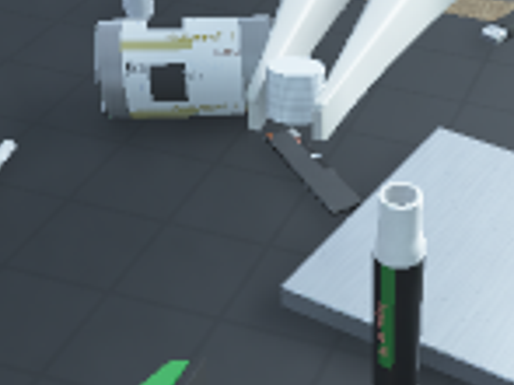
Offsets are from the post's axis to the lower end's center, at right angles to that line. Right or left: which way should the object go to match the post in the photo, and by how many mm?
Right, 32.0 mm
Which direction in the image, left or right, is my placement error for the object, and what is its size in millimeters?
Left, 32.0 mm
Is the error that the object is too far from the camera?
Yes
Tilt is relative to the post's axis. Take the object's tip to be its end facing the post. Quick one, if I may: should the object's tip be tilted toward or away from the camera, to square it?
Away
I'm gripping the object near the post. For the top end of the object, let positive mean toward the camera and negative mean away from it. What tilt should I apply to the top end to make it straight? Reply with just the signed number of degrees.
10
